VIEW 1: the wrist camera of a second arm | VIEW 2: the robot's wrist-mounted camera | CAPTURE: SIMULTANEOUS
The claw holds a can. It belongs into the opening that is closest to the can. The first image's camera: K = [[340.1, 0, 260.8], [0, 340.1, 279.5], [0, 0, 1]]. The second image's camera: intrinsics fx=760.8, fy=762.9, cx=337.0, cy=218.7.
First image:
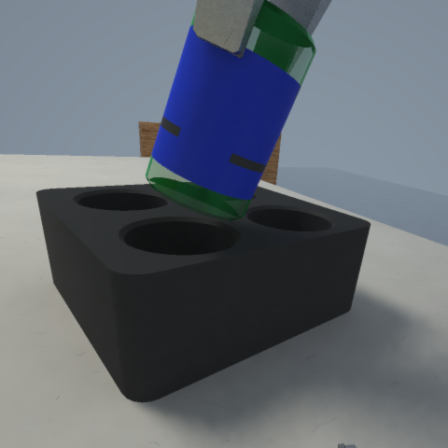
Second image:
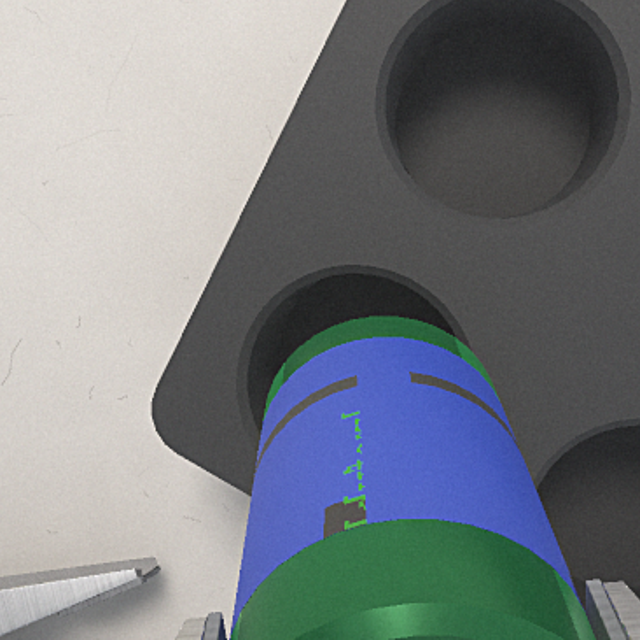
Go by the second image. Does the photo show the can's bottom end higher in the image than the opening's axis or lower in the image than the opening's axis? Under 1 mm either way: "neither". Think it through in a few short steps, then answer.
Leading end at (380, 418), opening at (354, 387)
Gap along the axis ≈ 14.8 mm
Pushed straight in, it lands at (386, 400)
Its miss has a component of 12.1 px toward the bottom of the picture
Scale that way ≈ 4.66 px/mm
Offset = 12.1 / 4.66 = 2.6 mm
Final answer: Lower
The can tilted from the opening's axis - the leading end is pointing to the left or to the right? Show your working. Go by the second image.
Leading end at (380, 418)
50 mm back along its center line: (404, 625)
If it were straight, that would be at (347, 517)
The difference has a component of 55.3 px to the right
At about 7.61 px/mm, that's 55.3 / 7.61 = 7.3 mm
Its rear end leans asin(7.3 / 50) = 8° that way, so its leading end points to the left
Final answer: Left
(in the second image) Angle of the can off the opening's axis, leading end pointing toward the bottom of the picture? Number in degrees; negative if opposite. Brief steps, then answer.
Leading end at (380, 418)
50 mm back along its center line: (404, 625)
If it were straight, that would be at (347, 517)
The difference has a component of 114.1 px toward the bottom of the picture
At about 7.64 px/mm, that's 114.1 / 7.64 = 14.9 mm
Its rear end leans asin(14.9 / 50) = 17° that way, so its leading end points toward the top of the picture
Final answer: -17
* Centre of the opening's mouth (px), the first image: (182, 232)
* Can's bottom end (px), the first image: (195, 198)
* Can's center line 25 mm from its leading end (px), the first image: (216, 142)
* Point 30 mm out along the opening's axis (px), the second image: (334, 424)
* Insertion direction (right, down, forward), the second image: [0.14, 0.00, 0.99]
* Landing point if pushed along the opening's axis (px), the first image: (195, 230)
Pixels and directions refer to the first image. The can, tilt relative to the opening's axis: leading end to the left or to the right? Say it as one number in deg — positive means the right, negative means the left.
-19
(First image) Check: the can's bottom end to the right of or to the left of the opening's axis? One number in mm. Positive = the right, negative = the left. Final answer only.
6.0
